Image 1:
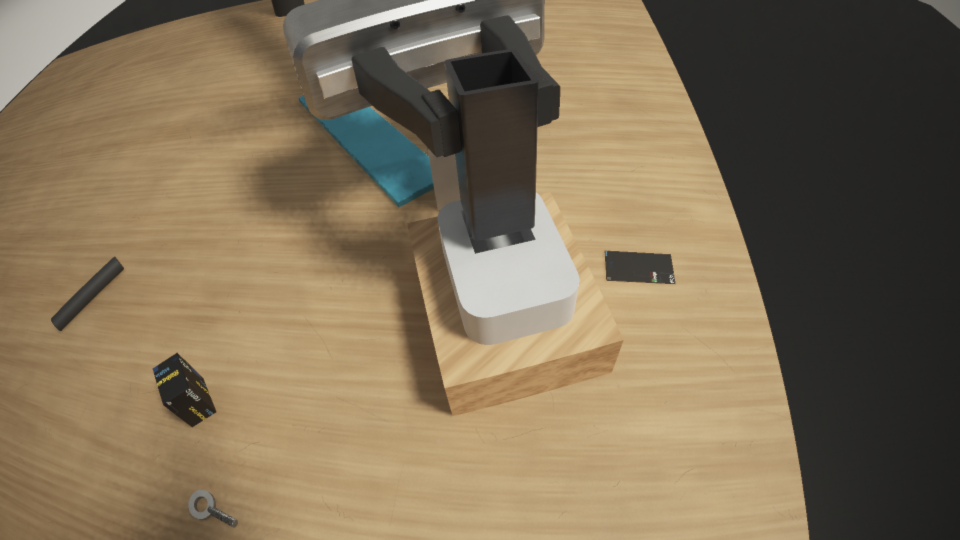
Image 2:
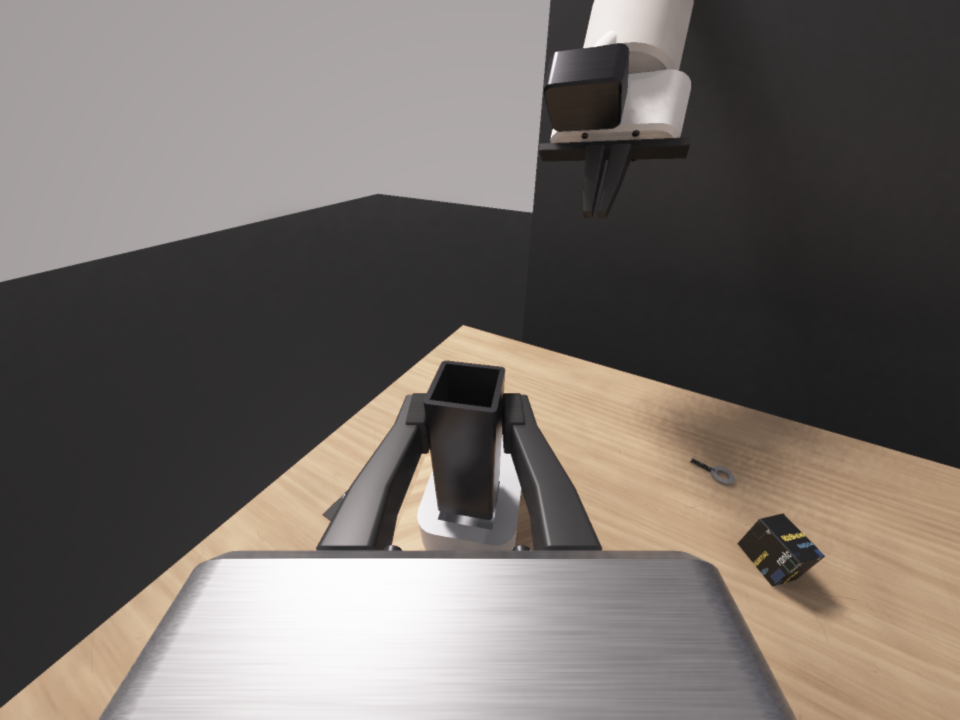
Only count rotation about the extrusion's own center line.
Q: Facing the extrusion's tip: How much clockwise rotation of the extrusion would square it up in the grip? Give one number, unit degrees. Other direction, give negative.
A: +11

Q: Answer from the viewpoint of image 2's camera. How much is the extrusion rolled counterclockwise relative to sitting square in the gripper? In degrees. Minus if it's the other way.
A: -11
